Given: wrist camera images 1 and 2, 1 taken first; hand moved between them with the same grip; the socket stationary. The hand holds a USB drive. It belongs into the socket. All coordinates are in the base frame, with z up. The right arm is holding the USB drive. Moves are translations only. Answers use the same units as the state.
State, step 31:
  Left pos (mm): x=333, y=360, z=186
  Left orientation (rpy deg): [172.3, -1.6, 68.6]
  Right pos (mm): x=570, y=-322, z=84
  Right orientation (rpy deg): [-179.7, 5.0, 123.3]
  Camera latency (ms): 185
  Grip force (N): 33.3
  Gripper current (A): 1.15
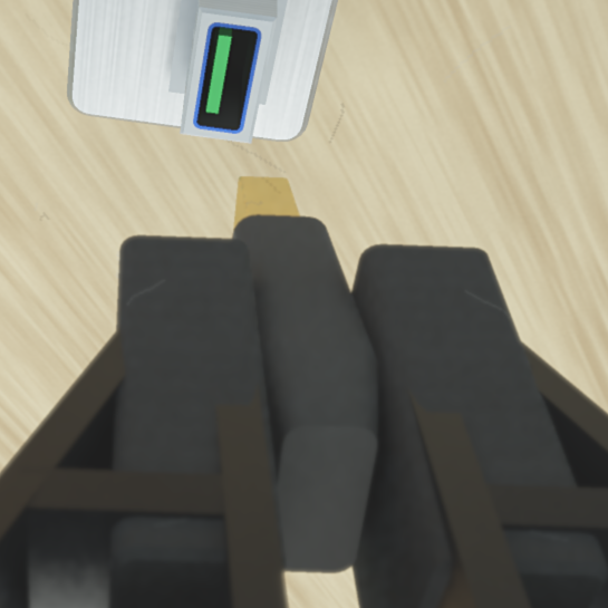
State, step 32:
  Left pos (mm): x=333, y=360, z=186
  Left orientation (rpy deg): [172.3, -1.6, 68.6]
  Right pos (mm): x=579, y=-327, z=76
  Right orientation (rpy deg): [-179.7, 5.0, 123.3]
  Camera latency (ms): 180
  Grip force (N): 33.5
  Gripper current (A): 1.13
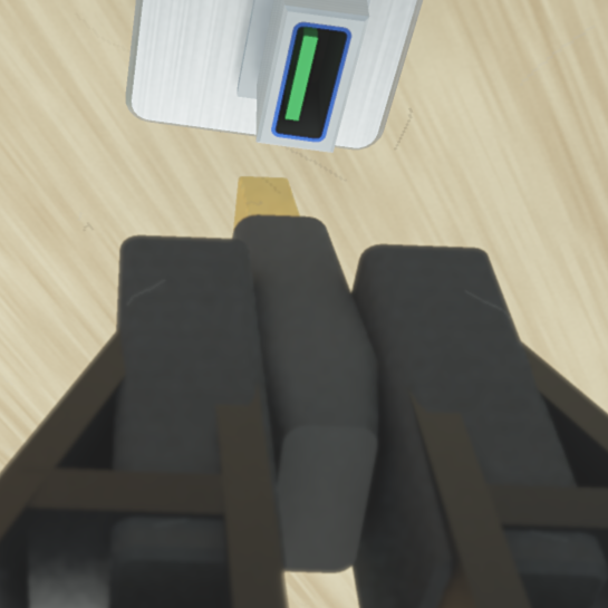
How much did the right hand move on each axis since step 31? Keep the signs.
x=9, y=-5, z=-8
